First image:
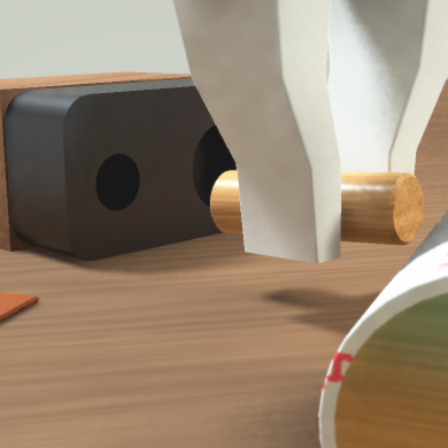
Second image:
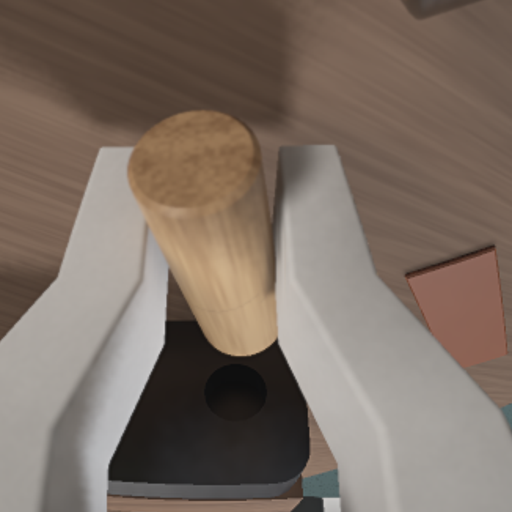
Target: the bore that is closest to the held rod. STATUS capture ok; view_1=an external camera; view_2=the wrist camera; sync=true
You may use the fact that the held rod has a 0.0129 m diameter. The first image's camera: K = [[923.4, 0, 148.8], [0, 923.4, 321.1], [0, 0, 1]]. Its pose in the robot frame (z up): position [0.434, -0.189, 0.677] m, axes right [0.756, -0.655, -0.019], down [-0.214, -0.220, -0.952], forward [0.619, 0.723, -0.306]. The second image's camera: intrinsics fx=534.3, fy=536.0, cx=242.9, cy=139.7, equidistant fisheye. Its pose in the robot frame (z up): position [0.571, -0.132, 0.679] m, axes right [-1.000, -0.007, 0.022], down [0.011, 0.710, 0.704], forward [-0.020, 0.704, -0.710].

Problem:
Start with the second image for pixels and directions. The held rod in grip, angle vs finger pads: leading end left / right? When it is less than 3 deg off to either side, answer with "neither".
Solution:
right
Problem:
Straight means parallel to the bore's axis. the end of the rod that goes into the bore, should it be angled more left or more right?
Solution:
left
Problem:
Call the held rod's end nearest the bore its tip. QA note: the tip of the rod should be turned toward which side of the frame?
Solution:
Left
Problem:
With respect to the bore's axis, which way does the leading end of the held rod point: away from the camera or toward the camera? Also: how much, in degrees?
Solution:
4.6 deg away
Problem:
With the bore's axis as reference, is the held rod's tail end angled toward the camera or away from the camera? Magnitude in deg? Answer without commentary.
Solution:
4.6 deg toward
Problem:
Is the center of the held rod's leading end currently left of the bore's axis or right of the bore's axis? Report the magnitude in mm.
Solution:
1 mm right
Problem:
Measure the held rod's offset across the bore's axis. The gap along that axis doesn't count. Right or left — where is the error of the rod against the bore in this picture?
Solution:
Right
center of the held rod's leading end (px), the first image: [227, 202]
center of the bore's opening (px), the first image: [118, 182]
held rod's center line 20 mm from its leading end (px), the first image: [310, 205]
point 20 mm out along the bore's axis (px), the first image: [175, 192]
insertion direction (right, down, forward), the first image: [-0.65, -0.22, 0.72]
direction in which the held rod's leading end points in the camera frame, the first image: [-0.74, -0.12, 0.66]
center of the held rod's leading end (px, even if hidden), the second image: [242, 318]
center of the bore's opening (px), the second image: [235, 392]
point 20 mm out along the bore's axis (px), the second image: [234, 358]
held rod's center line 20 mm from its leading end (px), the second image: [223, 259]
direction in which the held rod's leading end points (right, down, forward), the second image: [0.12, 0.65, 0.75]
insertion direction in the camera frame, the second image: [-0.01, 0.71, 0.70]
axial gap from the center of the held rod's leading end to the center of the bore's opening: 38 mm
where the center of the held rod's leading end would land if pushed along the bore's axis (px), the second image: [241, 393]
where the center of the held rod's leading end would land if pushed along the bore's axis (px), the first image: [113, 182]
